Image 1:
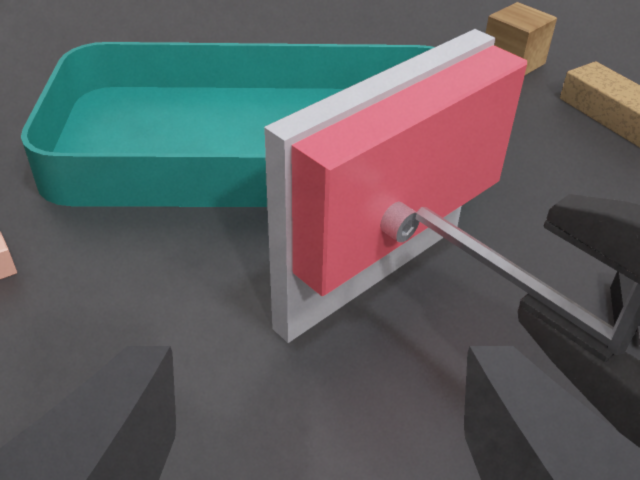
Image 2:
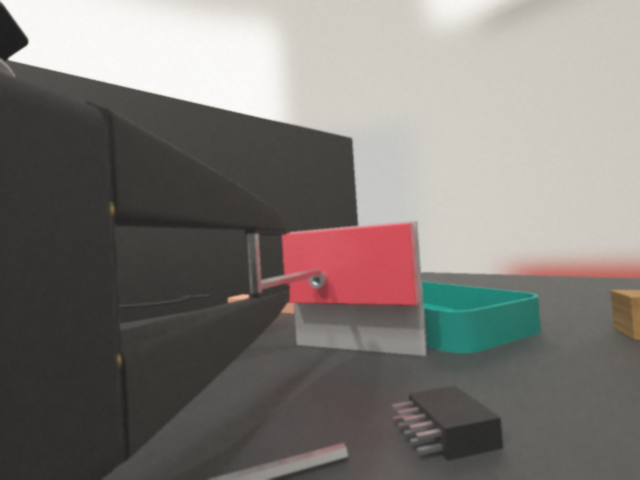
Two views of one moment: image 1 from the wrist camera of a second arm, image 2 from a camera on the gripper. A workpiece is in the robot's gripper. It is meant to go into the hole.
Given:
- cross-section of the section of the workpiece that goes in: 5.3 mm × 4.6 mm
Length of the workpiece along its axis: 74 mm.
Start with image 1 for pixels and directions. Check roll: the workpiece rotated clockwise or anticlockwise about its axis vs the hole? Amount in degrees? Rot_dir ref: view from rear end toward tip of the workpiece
Hard to tell from this view: somewhere between 17 degrees clockwise and 12 degrees anticlockwise. A closer look or another angle would help.
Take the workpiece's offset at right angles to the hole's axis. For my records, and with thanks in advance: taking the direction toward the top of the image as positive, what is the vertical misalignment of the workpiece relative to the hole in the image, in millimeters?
+6.2 mm
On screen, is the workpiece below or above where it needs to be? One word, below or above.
above
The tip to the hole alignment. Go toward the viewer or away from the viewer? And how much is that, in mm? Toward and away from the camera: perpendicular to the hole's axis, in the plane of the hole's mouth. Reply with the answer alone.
away, 2.2 mm
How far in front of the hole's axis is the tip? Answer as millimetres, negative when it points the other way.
2.2
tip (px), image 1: (420, 212)
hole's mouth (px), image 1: (408, 227)
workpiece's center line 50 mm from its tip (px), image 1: (551, 297)
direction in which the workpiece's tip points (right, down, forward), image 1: [-0.67, -0.51, 0.54]
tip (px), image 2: (318, 271)
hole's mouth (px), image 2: (316, 280)
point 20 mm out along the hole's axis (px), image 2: (302, 284)
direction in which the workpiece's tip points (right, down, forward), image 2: [0.41, 0.00, 0.91]
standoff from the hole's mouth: 1.5 mm
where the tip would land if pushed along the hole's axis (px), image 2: (319, 271)
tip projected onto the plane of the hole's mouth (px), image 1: (416, 210)
